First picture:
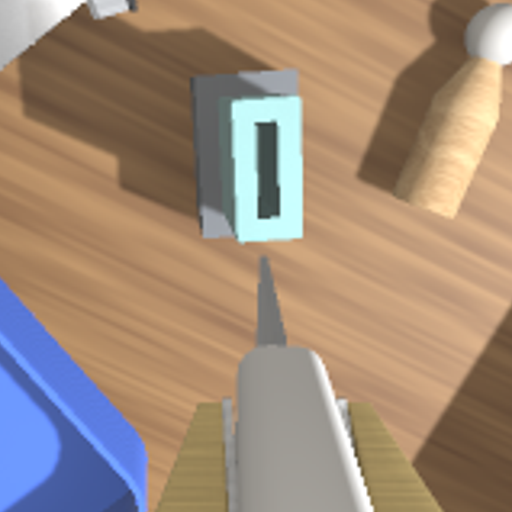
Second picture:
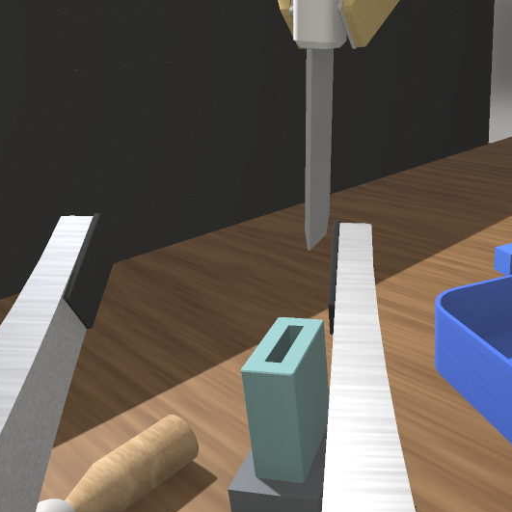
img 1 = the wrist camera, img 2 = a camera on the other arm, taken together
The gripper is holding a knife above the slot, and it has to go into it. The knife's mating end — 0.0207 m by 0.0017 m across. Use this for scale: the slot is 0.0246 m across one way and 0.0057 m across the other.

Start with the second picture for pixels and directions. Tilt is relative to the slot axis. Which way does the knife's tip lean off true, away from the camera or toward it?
Away
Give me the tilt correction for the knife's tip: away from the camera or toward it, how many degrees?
Toward the camera, 2°
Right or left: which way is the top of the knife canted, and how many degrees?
Right, 5 degrees
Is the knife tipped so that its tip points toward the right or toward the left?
Its tip points toward the left.
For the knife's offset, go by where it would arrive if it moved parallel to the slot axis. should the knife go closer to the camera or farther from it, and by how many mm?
closer to the camera, 21 mm
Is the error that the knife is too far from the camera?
Yes
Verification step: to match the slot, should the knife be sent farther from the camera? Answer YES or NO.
NO
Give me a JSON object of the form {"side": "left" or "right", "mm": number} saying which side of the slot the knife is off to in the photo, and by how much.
{"side": "right", "mm": 14}
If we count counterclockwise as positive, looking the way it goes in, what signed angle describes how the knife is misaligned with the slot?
-4°
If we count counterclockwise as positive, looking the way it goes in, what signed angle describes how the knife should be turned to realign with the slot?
4°
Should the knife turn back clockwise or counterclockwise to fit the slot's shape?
counterclockwise
